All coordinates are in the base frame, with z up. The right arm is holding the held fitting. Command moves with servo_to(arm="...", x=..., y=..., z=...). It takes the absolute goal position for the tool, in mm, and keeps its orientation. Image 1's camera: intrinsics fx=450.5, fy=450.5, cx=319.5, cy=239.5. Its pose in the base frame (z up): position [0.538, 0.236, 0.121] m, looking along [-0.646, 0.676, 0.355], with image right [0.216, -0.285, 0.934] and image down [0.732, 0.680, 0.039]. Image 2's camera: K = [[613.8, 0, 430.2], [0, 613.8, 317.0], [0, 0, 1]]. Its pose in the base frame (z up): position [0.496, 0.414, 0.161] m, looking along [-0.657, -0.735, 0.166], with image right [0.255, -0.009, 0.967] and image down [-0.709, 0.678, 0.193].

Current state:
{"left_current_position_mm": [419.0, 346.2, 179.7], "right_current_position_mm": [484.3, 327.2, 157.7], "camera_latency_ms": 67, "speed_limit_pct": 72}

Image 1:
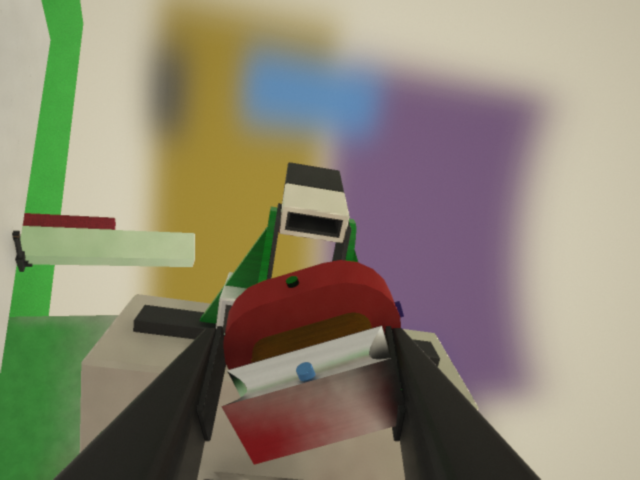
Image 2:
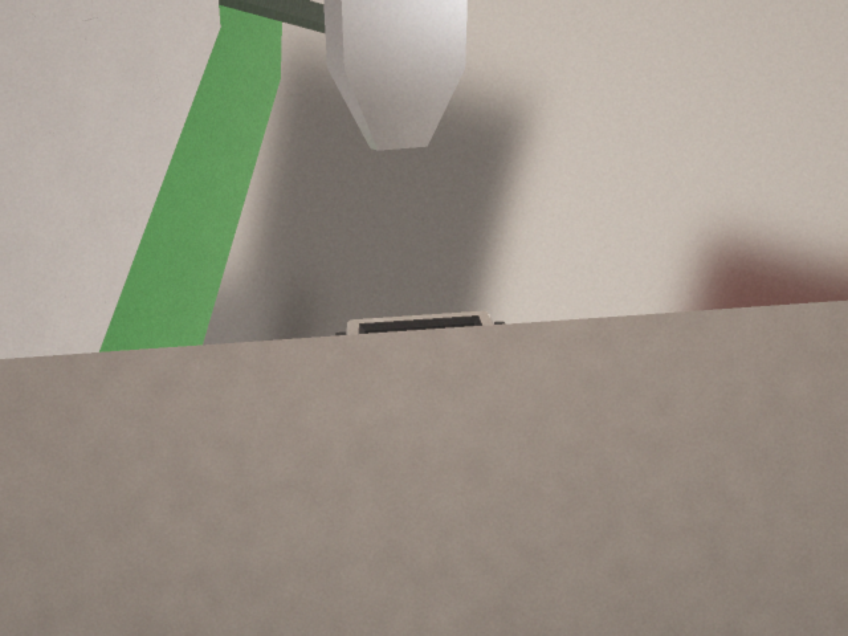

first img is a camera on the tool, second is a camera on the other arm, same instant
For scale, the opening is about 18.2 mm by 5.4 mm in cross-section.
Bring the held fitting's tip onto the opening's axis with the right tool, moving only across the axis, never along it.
servo_to(arm="right", x=483.8, y=323.9, z=159.7)

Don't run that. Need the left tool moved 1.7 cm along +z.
servo_to(arm="left", x=419.0, y=346.2, z=196.7)
